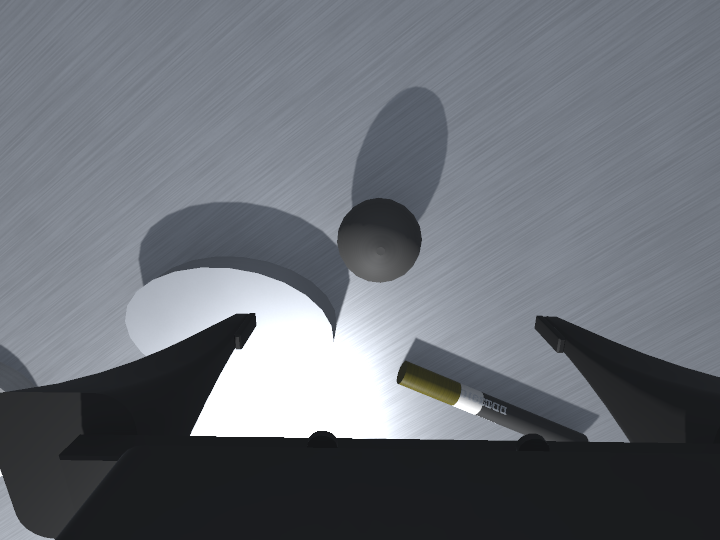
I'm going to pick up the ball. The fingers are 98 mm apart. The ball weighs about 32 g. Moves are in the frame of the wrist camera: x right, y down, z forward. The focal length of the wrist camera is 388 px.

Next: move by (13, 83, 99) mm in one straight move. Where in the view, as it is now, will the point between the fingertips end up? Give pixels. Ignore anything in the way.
(401, 436)

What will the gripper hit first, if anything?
Nothing
